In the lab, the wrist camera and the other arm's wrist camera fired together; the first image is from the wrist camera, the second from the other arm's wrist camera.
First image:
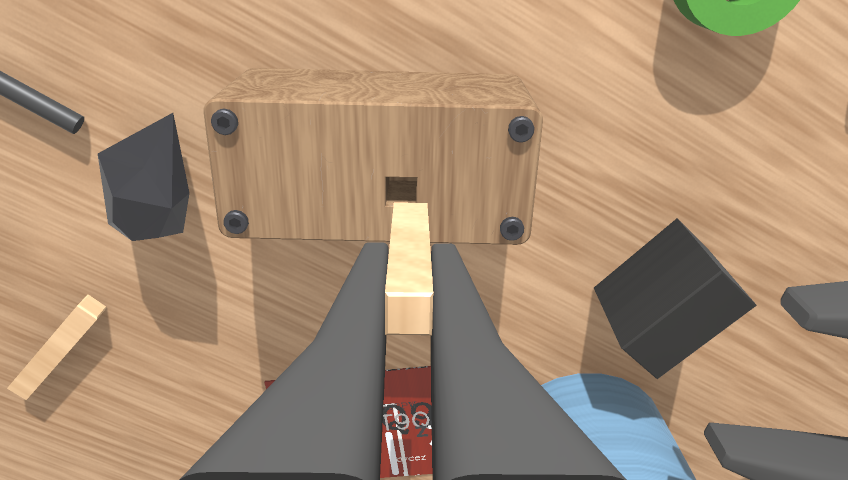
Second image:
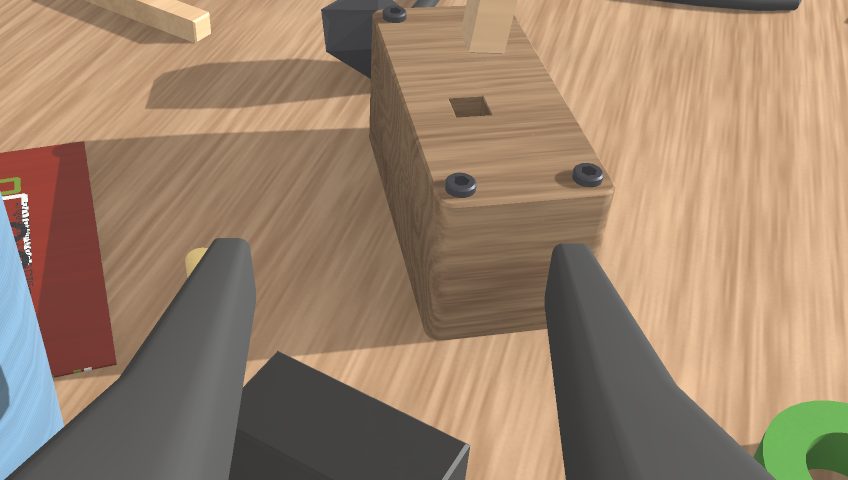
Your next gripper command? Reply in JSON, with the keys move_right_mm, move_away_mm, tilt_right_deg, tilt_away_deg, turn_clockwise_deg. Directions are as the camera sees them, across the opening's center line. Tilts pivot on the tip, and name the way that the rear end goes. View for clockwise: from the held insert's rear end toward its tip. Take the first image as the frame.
{"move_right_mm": -2.8, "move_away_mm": 0.5, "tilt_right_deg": -1, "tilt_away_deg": 6, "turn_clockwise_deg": 0}

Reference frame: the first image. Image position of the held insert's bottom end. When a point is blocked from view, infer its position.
[410, 218]

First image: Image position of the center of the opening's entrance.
[401, 192]

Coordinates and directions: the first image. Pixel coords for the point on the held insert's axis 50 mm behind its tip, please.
[408, 312]

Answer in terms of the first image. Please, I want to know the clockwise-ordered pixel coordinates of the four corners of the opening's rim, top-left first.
[385, 177], [416, 178], [416, 206], [385, 206]

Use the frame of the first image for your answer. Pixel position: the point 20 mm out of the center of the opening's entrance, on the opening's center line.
[397, 223]

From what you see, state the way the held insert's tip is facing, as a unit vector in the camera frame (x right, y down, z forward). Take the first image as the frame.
[-0.01, -0.35, 0.94]

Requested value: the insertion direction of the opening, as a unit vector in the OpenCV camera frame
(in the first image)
[0.01, -0.44, 0.90]

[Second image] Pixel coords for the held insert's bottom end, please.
[481, 45]

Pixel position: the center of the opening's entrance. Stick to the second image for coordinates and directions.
[469, 106]

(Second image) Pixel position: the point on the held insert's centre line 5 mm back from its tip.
[486, 24]

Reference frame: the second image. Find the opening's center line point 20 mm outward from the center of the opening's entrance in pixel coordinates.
[478, 27]

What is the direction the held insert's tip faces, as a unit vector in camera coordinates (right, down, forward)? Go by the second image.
[-0.16, 0.75, 0.64]

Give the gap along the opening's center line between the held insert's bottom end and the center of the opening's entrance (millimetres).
17.3 mm

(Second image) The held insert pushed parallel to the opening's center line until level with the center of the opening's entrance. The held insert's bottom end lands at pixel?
[474, 112]

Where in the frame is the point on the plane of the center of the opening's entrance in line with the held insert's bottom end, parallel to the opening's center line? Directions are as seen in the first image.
[411, 191]

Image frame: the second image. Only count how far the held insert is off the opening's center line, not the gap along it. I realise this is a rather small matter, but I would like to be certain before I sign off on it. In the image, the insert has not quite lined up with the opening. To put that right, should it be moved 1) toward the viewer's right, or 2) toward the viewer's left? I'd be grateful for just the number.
2

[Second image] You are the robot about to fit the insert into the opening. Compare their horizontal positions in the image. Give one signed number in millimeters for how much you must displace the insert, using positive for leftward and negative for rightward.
+1.2 mm
